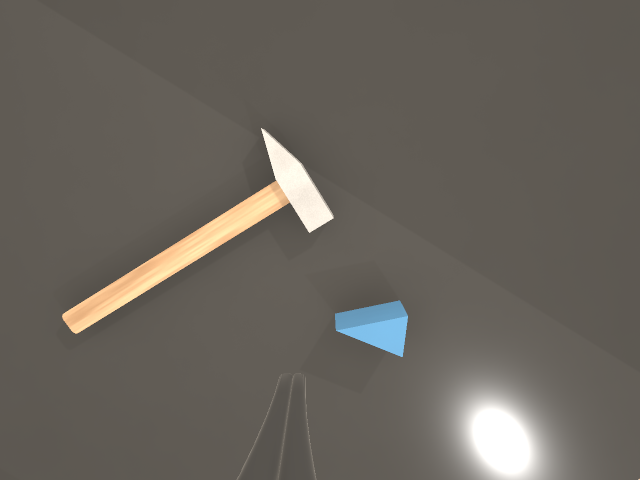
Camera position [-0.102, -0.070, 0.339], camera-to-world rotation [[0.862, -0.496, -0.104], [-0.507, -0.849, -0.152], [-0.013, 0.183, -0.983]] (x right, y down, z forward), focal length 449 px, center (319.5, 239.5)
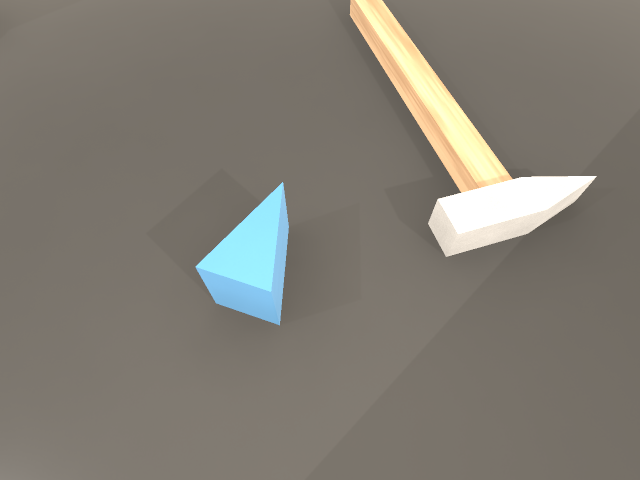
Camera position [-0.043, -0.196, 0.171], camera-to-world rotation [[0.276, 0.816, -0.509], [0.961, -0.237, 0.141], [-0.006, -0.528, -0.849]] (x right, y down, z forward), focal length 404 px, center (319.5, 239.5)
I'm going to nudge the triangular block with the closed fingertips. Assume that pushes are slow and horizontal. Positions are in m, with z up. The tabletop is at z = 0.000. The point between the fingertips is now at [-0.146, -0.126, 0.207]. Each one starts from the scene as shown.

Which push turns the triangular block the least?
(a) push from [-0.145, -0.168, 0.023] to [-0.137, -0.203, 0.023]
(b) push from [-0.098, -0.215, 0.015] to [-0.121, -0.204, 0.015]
(b)
